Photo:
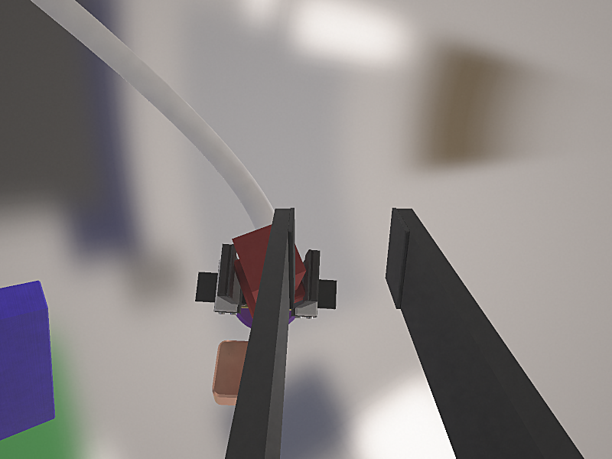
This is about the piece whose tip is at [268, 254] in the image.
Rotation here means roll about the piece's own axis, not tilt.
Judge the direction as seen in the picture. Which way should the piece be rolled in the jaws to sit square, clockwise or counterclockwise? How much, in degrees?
clockwise, 25°
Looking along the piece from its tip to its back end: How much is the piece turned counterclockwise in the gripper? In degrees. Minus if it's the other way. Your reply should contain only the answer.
25
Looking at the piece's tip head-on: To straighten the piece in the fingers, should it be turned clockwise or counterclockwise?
clockwise
